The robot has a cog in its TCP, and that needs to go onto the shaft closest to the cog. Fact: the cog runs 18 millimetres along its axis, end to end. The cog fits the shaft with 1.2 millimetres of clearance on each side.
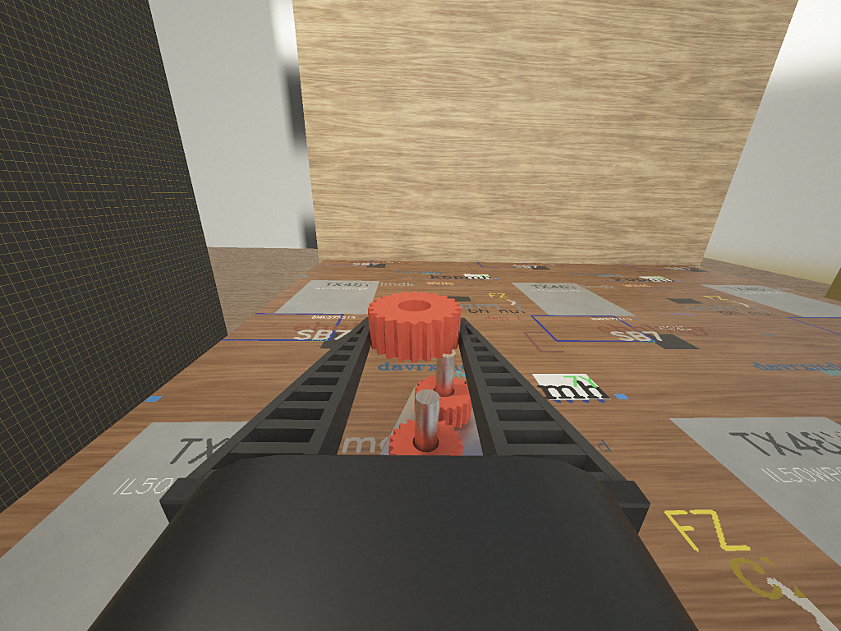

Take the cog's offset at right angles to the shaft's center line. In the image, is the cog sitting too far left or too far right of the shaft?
Left
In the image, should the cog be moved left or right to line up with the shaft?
Right
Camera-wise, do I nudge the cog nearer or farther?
farther
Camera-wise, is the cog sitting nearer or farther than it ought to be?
nearer
